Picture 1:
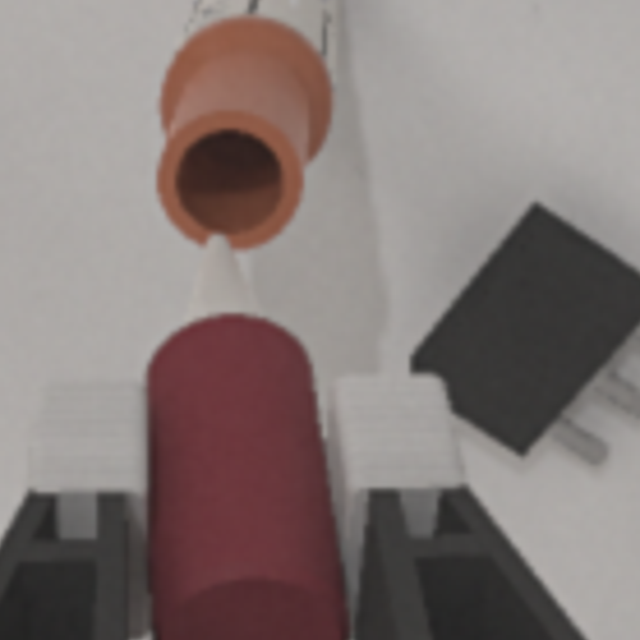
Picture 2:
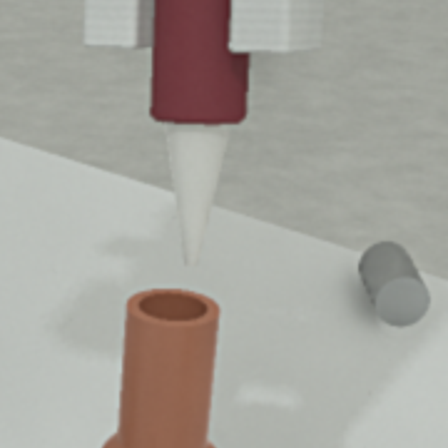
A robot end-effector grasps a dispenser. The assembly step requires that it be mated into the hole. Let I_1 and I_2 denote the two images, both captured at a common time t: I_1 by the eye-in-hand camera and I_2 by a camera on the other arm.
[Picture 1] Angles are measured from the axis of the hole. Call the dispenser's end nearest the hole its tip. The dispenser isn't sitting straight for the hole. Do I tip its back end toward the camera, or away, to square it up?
Toward
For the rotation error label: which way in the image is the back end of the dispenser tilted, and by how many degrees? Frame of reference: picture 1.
Right, 9°
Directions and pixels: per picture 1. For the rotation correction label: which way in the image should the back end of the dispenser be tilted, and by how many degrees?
Left, 9°
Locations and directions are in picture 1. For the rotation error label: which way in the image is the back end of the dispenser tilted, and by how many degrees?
Right, 9°
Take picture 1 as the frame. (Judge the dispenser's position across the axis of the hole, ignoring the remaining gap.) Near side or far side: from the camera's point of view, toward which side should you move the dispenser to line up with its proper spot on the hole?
Near side
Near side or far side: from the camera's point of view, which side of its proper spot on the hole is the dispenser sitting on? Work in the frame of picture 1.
Far side
